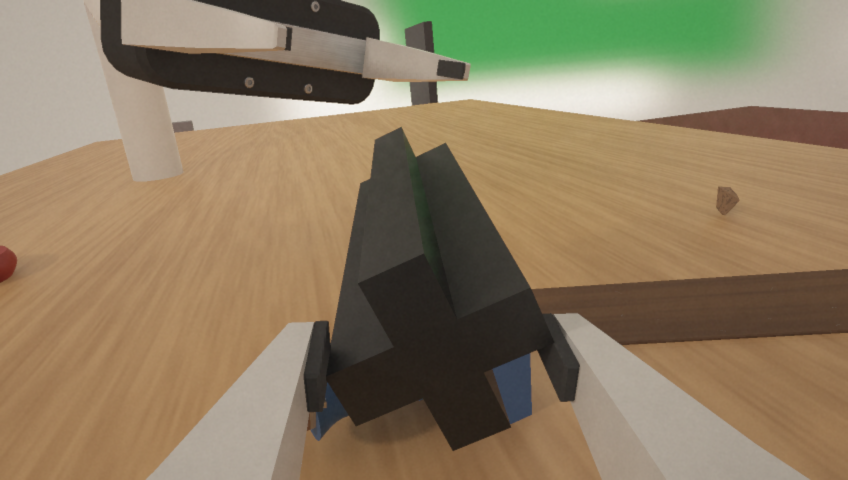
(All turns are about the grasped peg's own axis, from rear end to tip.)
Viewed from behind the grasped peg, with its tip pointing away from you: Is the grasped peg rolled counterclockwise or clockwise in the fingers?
counterclockwise
